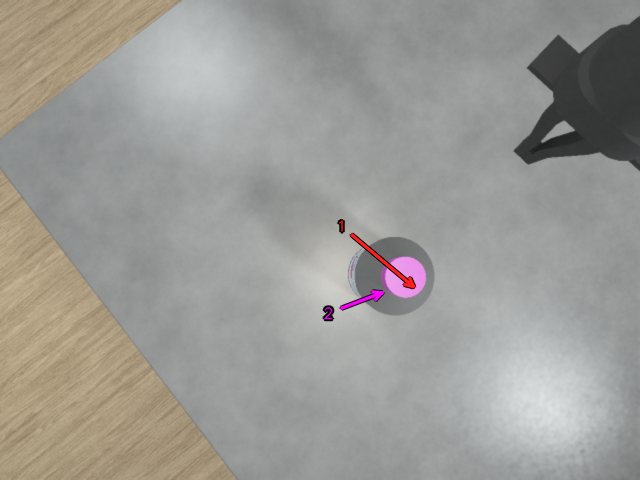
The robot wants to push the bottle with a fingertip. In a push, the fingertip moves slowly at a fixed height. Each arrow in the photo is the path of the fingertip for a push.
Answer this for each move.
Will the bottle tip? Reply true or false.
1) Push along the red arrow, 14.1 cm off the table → true
